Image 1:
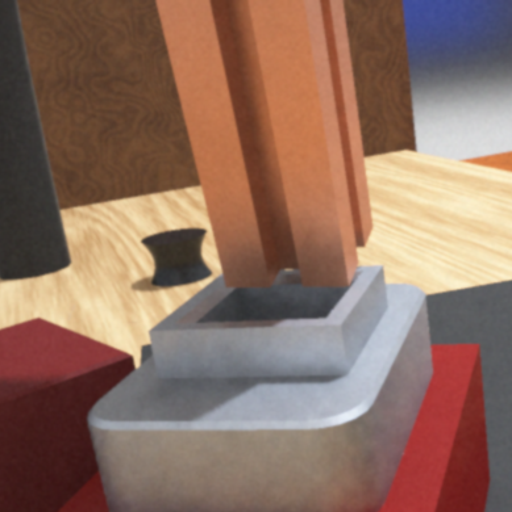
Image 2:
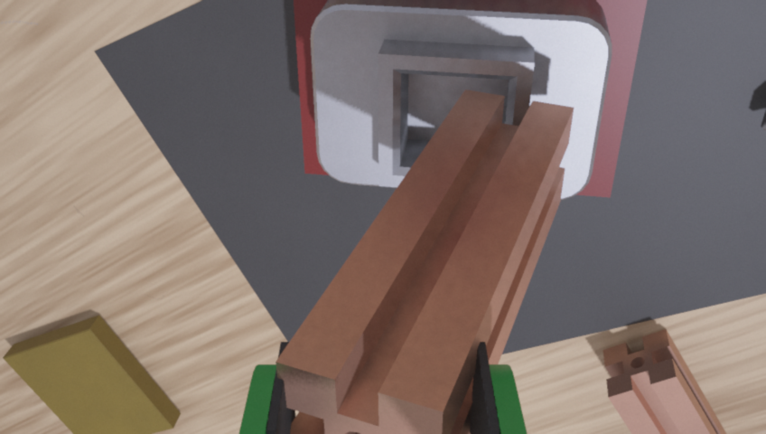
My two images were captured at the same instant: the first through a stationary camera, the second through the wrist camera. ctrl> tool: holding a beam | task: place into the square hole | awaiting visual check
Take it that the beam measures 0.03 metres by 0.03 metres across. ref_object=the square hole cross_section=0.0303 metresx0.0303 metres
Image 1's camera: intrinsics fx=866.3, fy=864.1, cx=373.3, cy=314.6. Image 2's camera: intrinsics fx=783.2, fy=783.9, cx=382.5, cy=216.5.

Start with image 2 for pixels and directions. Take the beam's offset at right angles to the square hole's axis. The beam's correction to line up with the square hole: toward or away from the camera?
Toward

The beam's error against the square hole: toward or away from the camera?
Away

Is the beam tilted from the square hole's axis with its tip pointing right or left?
right

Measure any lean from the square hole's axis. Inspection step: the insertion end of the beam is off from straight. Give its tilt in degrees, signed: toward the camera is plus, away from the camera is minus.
2°

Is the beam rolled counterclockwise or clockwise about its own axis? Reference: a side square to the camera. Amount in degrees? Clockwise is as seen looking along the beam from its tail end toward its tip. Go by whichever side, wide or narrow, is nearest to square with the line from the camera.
19° counterclockwise

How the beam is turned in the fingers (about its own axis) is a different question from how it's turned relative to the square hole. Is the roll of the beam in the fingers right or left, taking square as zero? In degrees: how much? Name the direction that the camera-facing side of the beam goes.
1° left
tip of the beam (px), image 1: (302, 256)
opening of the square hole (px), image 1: (274, 295)
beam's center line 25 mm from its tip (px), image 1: (285, 161)
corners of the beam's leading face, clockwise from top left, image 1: (262, 229), (373, 227), (349, 286), (226, 287)
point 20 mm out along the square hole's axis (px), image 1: (261, 210)
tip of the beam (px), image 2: (513, 146)
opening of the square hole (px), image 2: (451, 128)
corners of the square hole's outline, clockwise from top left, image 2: (400, 76), (509, 82), (500, 177), (399, 170)
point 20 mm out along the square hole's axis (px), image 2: (445, 162)
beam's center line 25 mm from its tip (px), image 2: (489, 192)
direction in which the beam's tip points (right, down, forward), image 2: [0.37, -0.54, 0.75]
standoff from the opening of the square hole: 0.4 cm
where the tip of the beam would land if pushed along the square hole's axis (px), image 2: (514, 139)
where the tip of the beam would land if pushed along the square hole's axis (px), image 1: (305, 272)

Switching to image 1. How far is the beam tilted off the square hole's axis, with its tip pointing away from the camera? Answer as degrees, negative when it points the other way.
13

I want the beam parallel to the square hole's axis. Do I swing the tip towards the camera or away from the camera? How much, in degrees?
13° towards
